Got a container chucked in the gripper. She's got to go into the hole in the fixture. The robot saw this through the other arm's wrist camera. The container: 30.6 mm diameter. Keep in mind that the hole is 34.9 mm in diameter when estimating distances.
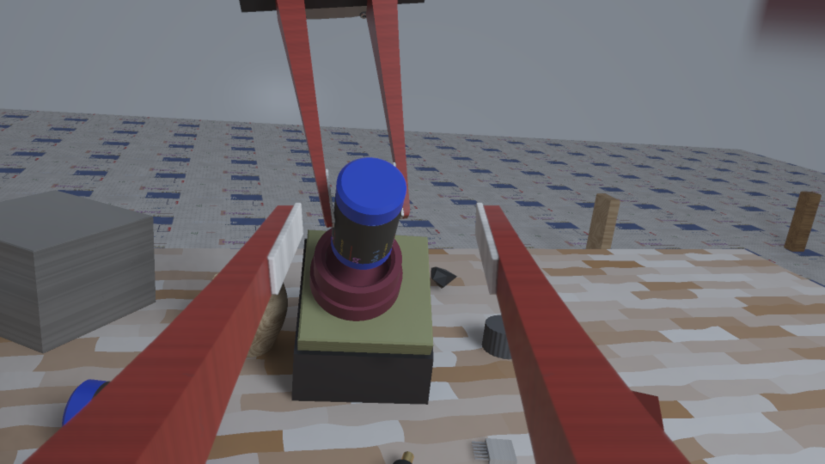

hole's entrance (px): (358, 255)
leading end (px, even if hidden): (361, 244)
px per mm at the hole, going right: 1.9
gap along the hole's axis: 14.1 mm
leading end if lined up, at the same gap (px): (360, 240)
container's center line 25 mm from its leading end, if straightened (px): (365, 213)
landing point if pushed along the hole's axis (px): (359, 260)

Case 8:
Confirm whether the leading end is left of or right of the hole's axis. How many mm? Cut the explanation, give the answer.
0.7 mm right

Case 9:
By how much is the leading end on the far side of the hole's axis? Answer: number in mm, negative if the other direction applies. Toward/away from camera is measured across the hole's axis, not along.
-2.9

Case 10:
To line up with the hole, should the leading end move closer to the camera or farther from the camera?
farther

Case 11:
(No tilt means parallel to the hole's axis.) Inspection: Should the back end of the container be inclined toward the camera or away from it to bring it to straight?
The back end should be inclined 6° away from the camera.

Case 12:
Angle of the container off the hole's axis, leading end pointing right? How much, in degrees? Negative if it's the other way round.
-1
